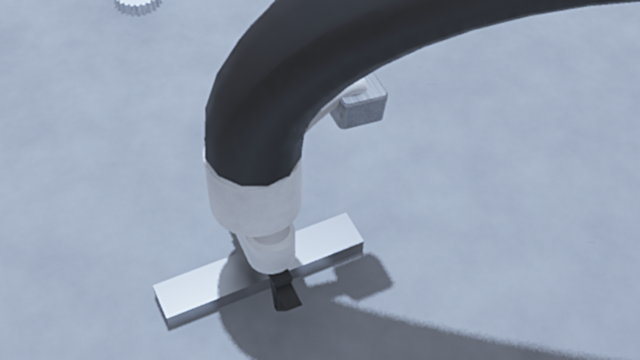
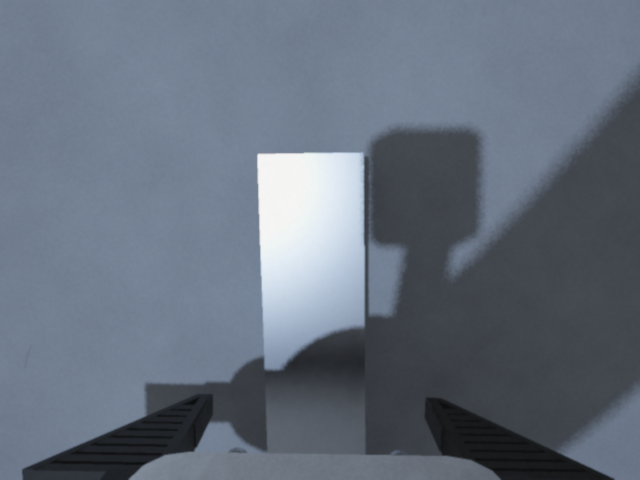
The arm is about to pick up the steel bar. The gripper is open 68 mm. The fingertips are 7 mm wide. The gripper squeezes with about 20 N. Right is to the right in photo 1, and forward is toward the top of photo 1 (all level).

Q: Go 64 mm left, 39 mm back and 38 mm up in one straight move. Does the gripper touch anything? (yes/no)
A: no
